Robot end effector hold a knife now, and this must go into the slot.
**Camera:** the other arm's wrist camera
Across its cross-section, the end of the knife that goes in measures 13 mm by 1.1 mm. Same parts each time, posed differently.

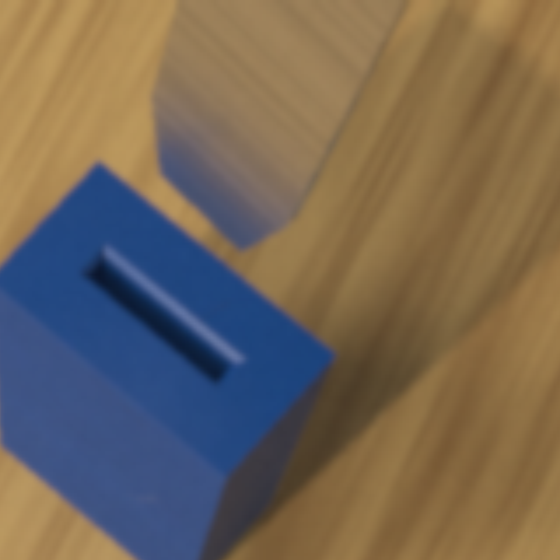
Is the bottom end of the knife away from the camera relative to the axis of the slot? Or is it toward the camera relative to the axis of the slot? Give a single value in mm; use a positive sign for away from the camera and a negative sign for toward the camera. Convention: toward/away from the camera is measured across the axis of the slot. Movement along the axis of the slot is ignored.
2.8

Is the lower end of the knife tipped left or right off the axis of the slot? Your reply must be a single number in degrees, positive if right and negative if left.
-5

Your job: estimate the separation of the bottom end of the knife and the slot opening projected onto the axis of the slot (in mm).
11.6 mm

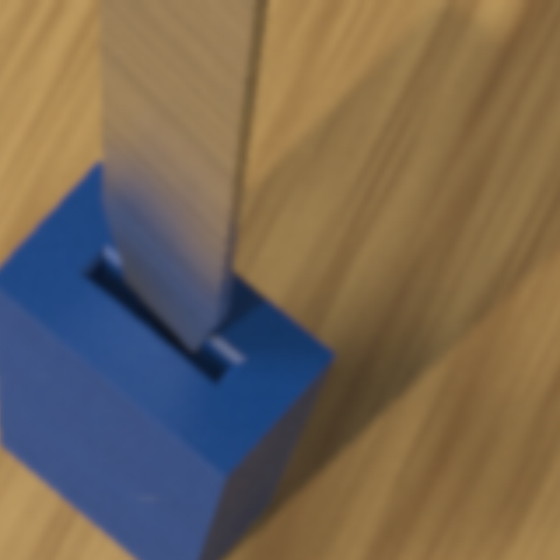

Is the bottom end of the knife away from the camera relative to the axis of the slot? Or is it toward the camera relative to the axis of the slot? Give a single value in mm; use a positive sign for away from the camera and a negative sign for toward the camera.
-0.2

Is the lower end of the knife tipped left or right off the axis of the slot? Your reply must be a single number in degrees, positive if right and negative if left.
4

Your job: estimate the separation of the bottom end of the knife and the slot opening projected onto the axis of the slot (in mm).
0.8 mm

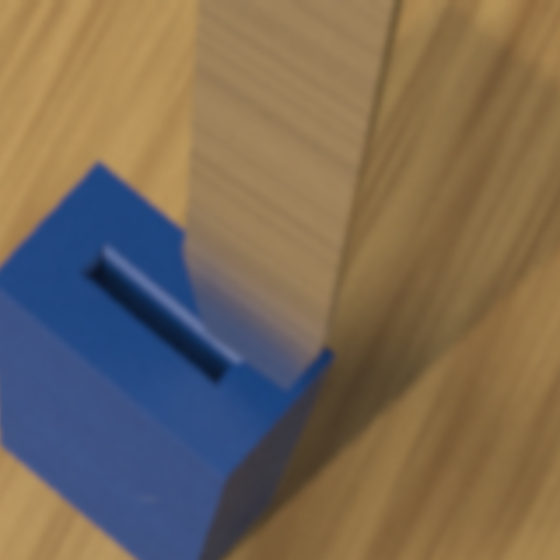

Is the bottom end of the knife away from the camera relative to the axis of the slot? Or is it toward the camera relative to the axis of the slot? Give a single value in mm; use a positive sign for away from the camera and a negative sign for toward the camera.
-3.7

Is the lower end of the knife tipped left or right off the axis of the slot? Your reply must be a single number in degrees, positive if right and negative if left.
5

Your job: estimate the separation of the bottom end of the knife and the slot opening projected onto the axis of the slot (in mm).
3.6 mm
